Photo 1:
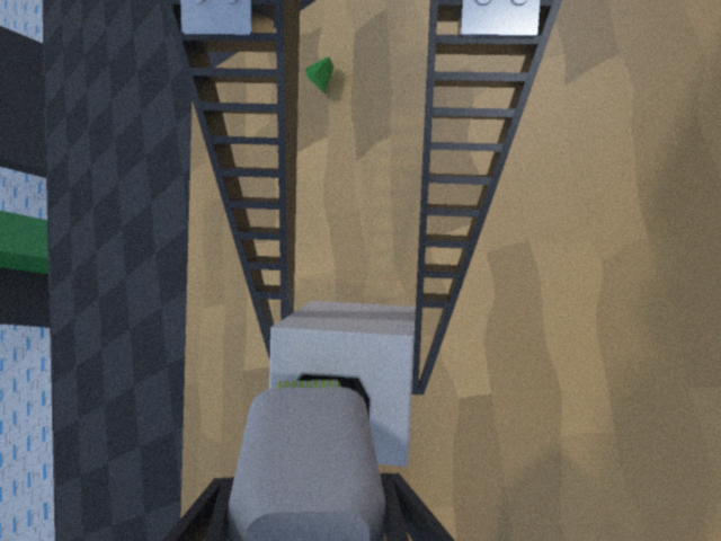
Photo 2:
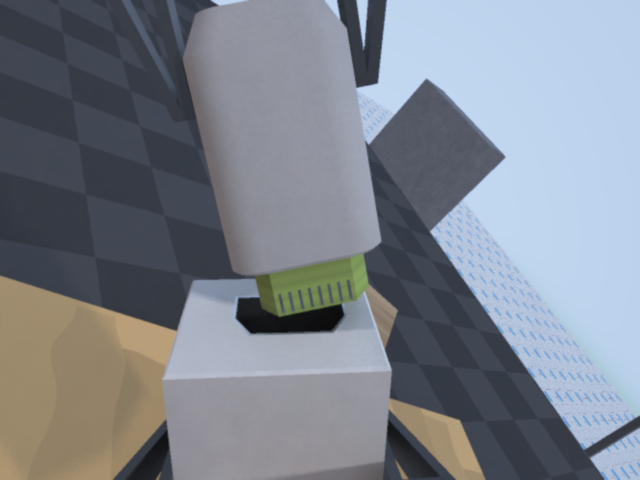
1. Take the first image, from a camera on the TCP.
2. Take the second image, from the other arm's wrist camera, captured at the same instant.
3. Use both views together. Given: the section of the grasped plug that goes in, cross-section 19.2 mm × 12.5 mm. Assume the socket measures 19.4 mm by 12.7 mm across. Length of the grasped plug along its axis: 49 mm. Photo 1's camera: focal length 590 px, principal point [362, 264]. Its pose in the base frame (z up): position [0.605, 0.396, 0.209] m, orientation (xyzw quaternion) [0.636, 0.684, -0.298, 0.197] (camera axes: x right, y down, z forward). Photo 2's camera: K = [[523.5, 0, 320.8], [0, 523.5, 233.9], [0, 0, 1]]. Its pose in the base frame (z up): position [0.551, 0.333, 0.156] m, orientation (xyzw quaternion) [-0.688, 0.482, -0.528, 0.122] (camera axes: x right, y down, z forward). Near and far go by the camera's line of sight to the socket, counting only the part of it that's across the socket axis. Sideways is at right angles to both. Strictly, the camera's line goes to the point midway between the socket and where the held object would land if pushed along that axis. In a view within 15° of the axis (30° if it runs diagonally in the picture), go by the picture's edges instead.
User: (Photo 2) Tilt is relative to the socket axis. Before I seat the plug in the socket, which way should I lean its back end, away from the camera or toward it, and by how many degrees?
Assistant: Toward the camera, by 8 degrees.

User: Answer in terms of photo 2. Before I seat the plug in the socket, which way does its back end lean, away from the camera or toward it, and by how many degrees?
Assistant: Away from the camera, by 8 degrees.

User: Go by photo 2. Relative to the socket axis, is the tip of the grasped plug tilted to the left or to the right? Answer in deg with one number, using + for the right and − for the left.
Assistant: +11

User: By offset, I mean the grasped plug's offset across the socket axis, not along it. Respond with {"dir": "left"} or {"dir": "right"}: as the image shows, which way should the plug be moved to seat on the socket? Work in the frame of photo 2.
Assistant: {"dir": "left"}

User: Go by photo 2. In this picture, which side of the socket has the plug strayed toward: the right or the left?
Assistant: It has strayed toward the right.
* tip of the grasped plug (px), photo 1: [308, 405]
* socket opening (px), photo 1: [329, 401]
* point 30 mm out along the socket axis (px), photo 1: [305, 447]
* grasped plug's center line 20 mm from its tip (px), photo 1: [308, 449]
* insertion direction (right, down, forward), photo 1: [0.10, -0.06, 0.99]
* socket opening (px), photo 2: [290, 313]
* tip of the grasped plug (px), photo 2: [315, 296]
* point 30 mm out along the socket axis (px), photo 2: [289, 148]
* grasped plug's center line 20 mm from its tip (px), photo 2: [293, 186]
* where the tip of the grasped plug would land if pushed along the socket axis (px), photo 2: [315, 312]
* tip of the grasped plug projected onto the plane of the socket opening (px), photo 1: [311, 400]
